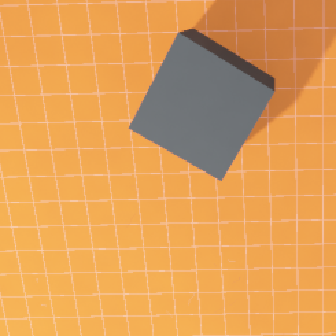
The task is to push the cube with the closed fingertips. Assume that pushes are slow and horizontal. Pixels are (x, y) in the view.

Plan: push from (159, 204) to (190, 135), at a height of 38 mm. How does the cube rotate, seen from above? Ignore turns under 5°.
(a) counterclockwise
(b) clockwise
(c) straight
c
